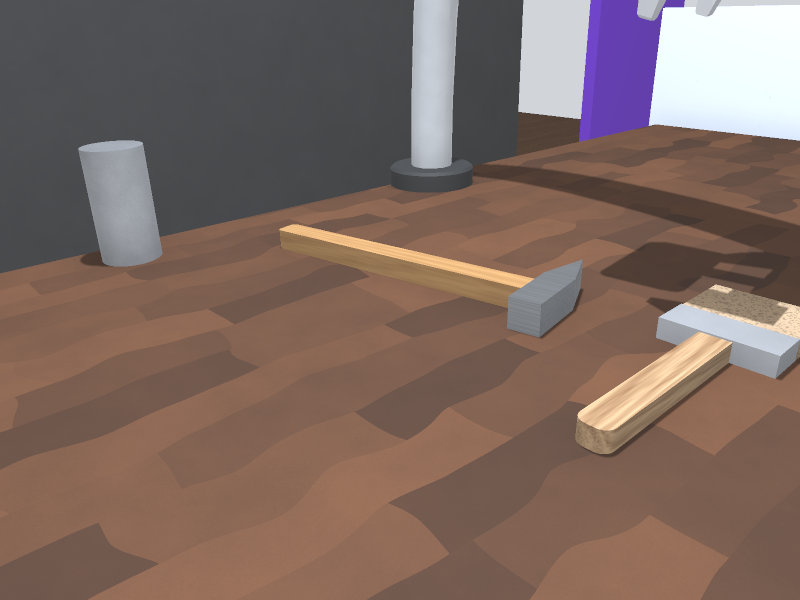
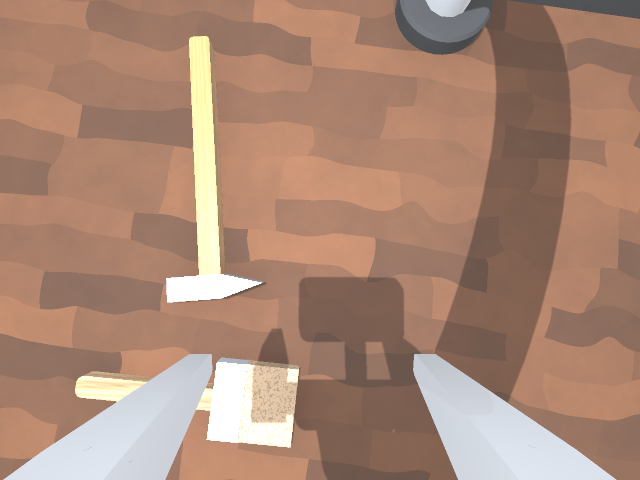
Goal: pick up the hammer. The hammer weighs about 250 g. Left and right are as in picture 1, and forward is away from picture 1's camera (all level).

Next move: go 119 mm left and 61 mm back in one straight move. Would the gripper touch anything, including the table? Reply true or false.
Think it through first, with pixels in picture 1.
Path of the gripper's tip: (676, 16) to (488, 24)
Height above the table: 166 mm to 166 mm
Nothing is in the way.
Answer: false
